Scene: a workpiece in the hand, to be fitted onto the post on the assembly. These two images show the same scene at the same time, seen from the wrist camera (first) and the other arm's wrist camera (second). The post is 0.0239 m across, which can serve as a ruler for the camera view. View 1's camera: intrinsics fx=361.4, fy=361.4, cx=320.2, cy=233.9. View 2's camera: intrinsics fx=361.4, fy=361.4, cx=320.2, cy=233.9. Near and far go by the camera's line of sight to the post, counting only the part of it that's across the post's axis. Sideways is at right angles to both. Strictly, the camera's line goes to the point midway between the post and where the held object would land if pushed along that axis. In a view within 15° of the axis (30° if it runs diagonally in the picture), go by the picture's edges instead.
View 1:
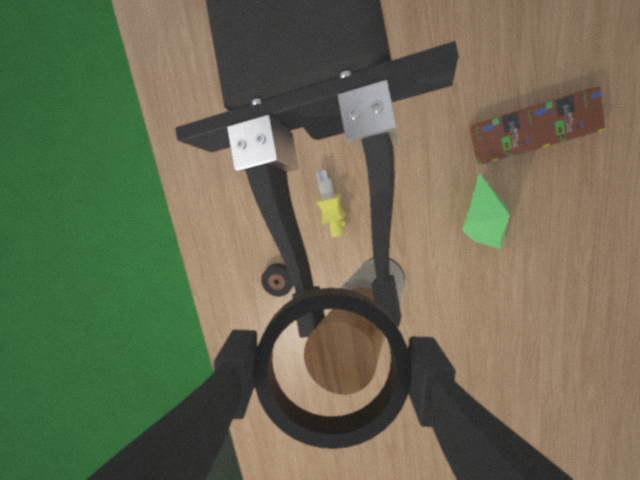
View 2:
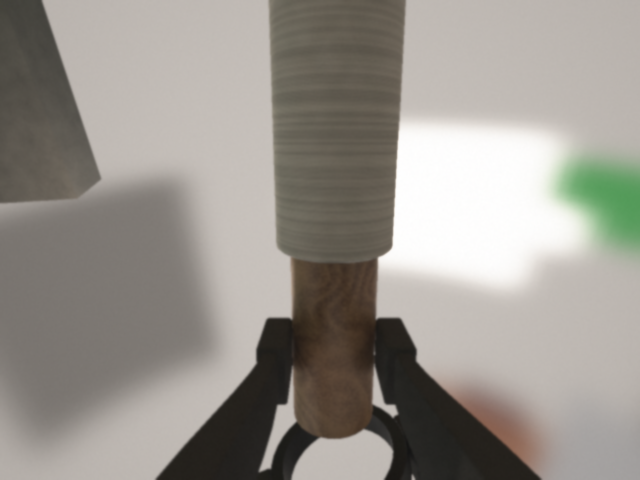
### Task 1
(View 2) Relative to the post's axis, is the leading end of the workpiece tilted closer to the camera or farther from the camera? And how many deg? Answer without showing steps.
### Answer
Closer, 3°
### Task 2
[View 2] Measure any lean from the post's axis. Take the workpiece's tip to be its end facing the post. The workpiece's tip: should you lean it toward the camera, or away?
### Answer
away
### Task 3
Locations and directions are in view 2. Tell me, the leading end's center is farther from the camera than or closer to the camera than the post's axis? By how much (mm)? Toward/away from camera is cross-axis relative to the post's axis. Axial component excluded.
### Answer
Closer, 4.5 mm
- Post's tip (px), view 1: (339, 358)
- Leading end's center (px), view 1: (331, 359)
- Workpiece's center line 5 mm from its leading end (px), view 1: (331, 366)
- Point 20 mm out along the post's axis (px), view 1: (323, 388)
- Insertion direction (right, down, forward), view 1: [0.26, -0.07, 0.96]
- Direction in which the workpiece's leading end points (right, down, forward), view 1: [0.01, -0.06, 1.00]
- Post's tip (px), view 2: (332, 408)
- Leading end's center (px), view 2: (336, 451)
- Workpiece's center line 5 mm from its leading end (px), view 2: (340, 464)
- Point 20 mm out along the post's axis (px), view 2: (332, 461)
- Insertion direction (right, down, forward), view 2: [0.00, -0.97, -0.25]
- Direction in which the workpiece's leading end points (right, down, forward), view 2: [-0.25, -0.93, -0.28]
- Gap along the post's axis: 11.7 mm
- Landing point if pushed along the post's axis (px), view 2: (337, 419)
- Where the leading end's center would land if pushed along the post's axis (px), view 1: (340, 344)
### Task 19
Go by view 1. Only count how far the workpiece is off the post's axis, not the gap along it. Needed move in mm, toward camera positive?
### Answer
-4.3 mm
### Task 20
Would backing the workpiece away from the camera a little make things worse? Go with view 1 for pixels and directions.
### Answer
No
